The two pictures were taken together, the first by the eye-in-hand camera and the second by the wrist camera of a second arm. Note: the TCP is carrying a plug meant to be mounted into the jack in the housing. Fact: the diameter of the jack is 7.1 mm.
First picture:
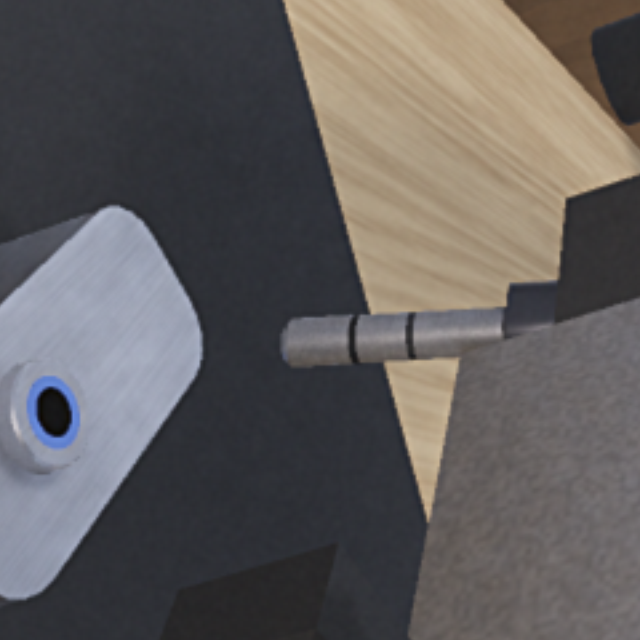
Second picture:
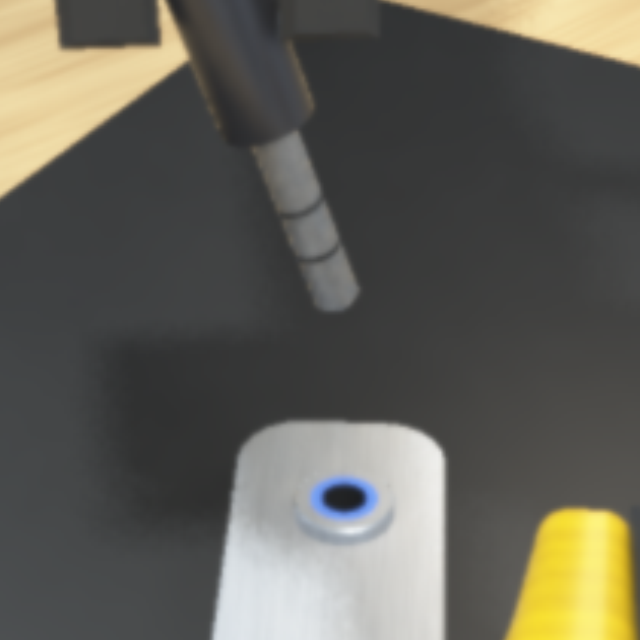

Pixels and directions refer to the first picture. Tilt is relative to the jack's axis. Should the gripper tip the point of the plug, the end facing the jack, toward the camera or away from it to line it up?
Away from it
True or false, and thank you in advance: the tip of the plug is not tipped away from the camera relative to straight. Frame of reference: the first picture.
True
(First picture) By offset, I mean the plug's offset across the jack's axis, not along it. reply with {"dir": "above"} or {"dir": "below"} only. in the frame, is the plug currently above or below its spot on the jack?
{"dir": "below"}
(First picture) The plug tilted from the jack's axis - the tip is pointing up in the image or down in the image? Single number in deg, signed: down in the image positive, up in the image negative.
-15
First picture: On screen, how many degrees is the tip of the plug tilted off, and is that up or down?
15°, up
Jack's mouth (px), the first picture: (53, 412)
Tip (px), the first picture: (286, 343)
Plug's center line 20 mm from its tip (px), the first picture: (437, 334)
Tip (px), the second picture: (338, 301)
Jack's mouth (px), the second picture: (344, 498)
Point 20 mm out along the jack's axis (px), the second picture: (343, 391)
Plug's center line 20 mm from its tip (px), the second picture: (291, 183)
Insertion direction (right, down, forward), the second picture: [-0.04, 0.76, 0.65]
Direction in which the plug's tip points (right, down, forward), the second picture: [0.26, 0.70, 0.67]
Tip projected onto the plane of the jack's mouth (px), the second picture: (339, 496)
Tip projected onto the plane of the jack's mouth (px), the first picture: (55, 417)
